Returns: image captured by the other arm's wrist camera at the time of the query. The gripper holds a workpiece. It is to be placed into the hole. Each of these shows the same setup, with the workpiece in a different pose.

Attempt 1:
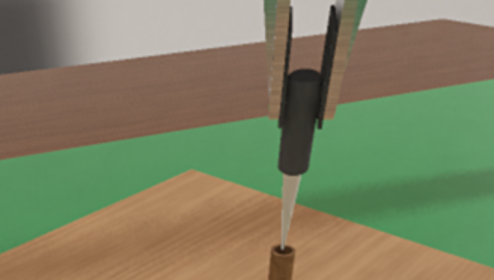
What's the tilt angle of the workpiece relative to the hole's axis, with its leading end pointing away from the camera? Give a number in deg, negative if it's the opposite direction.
+12.9
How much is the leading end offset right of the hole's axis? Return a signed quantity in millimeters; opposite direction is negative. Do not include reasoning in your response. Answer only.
-0.4
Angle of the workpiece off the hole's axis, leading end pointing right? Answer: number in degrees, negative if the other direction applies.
-1.0
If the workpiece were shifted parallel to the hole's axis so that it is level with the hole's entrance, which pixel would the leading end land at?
(282, 248)

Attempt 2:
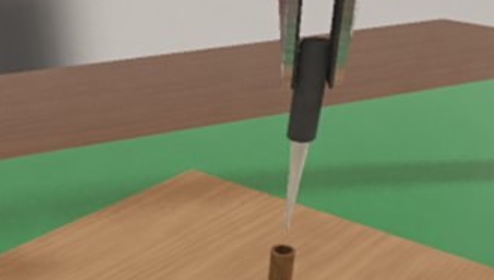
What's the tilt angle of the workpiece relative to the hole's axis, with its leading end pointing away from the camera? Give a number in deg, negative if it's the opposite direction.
-1.0
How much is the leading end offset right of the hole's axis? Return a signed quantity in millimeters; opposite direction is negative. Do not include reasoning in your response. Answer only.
+0.3
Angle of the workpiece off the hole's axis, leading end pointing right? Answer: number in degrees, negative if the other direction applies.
-2.6
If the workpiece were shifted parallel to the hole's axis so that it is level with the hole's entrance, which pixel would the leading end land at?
(285, 238)

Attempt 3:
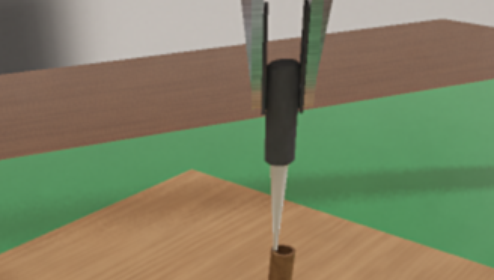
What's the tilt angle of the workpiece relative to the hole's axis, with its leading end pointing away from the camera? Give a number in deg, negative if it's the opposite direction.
+3.6
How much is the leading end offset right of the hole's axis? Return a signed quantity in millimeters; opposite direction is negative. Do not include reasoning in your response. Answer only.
-3.6
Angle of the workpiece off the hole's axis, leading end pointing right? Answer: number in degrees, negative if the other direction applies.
+2.4
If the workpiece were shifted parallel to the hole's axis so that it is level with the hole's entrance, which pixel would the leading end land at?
(275, 249)

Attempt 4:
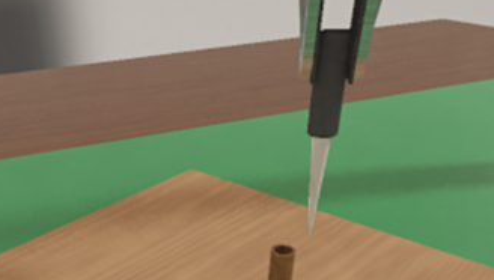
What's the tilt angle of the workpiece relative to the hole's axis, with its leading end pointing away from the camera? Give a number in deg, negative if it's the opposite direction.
-5.0
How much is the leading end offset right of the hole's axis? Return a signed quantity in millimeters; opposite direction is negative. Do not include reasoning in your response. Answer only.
+10.5
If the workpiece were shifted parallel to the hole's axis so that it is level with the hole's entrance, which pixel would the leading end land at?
(306, 250)

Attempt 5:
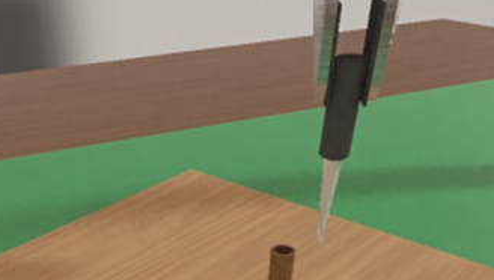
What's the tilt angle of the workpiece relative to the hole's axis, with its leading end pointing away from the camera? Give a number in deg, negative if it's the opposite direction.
+2.8
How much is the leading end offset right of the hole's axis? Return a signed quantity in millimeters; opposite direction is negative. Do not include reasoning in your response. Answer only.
+15.6
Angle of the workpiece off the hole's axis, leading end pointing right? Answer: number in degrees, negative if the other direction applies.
-0.7
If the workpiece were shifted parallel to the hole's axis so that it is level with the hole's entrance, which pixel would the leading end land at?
(318, 245)

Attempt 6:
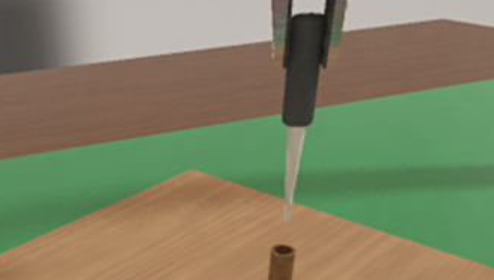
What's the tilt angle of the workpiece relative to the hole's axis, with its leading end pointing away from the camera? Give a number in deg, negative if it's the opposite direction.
0.0
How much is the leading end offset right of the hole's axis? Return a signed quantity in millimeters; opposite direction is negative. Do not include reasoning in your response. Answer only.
0.0
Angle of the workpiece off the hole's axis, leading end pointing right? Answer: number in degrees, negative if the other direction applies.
0.0
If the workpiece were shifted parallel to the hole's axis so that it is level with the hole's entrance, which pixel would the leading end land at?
(283, 250)

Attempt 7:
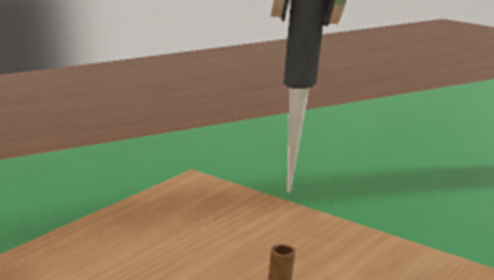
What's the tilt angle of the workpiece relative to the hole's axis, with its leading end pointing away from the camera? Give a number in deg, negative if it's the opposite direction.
+0.3
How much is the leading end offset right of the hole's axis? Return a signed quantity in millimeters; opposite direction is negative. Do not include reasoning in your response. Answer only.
-0.3
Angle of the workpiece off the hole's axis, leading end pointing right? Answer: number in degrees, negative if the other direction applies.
+0.3
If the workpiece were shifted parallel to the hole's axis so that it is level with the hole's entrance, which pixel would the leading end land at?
(282, 250)

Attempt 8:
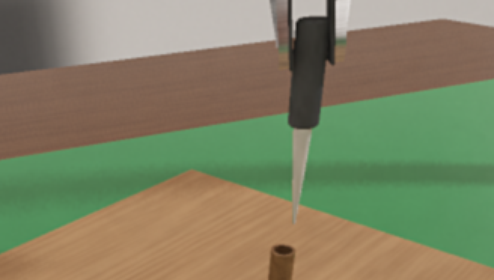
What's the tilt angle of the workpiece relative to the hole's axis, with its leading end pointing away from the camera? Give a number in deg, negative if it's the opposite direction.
-0.4
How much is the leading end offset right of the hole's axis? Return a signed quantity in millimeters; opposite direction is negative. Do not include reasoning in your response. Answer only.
+3.3
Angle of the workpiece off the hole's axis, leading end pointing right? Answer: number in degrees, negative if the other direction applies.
+1.1
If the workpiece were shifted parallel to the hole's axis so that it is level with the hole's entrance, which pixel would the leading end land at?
(290, 249)
